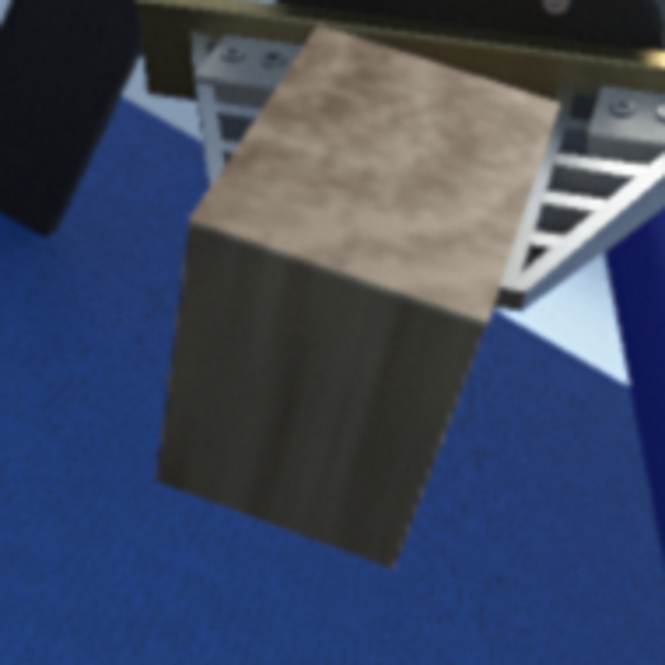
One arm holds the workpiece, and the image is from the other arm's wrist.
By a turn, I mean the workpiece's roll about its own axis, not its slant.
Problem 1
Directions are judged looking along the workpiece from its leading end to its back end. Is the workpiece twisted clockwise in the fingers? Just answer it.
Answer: yes
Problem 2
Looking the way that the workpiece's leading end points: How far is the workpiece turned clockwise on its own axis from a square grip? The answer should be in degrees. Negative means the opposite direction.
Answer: -11
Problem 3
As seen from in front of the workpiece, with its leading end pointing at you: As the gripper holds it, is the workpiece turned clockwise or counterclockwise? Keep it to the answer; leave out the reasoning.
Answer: clockwise
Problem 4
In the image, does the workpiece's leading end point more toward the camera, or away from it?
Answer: toward
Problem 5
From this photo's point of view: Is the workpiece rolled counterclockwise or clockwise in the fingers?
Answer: clockwise
